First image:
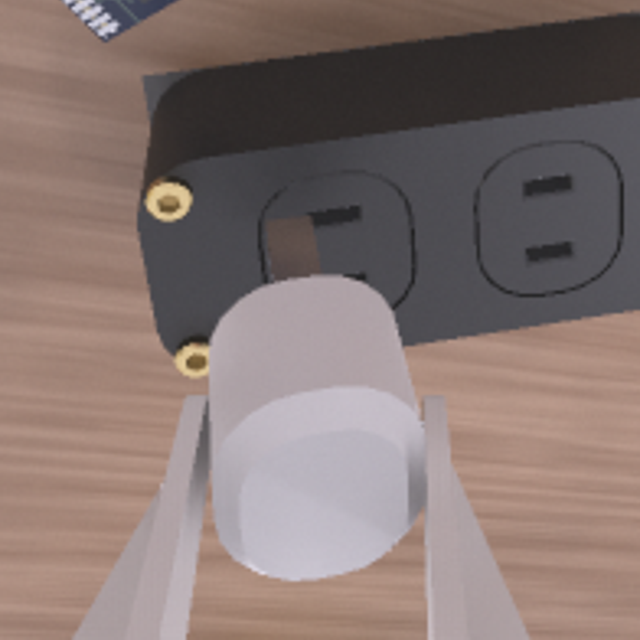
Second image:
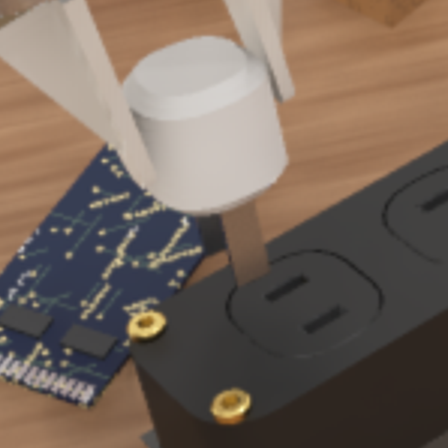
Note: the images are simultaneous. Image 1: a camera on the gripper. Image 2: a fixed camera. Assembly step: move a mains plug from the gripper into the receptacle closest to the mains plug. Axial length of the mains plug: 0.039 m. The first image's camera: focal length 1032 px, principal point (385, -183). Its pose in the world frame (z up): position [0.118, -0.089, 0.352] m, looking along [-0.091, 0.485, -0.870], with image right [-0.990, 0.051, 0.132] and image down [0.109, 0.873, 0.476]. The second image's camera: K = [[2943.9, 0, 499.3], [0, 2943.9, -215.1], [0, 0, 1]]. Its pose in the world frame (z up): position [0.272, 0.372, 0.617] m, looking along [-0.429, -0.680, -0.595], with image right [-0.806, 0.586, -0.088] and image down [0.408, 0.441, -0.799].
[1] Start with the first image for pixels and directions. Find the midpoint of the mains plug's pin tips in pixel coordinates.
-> (290, 259)

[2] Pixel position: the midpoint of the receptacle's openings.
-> (338, 252)

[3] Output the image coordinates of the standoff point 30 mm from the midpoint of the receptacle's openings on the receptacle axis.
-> (357, 423)

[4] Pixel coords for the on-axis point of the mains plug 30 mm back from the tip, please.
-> (314, 433)

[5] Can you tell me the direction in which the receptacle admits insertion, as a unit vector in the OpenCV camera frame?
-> [-0.12, -0.32, 0.94]

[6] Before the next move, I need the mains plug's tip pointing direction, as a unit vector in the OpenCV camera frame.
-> [-0.18, -0.25, 0.95]

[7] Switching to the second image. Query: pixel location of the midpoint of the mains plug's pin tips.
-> (237, 264)

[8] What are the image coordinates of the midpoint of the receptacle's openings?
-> (304, 302)

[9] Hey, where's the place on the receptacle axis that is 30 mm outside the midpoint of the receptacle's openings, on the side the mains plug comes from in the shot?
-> (265, 163)

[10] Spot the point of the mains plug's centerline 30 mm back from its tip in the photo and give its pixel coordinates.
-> (201, 114)

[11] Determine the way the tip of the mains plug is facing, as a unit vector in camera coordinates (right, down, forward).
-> [0.17, 0.91, 0.39]

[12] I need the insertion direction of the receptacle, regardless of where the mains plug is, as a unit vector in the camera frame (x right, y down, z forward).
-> [0.19, 0.86, 0.47]

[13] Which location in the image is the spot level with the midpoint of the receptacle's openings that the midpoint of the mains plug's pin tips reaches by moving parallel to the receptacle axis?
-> (248, 303)

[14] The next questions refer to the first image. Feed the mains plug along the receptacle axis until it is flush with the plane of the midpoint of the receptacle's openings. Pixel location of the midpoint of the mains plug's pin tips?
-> (288, 218)

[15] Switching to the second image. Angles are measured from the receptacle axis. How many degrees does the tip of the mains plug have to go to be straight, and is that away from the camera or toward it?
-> 4.8°, away from the camera

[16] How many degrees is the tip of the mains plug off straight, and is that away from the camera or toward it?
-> 4.8°, toward the camera

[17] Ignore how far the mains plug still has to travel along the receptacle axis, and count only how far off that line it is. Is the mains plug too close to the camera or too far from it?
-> Too far

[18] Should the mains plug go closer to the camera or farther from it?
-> Closer

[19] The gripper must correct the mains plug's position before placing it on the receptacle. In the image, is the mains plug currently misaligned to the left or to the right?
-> To the left

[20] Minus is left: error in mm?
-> -9.2 mm

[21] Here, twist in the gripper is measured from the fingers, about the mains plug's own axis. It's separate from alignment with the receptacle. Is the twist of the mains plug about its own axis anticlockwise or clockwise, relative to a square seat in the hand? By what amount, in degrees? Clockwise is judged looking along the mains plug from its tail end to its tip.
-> Anticlockwise, 0.9 degrees

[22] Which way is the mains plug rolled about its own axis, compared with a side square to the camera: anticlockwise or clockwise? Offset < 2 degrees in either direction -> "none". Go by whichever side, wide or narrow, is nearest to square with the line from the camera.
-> Anticlockwise

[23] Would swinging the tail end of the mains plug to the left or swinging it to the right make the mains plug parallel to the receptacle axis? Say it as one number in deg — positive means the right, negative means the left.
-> -2.3

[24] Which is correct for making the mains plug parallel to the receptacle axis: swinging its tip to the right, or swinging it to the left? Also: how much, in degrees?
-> Right, 2.3 degrees
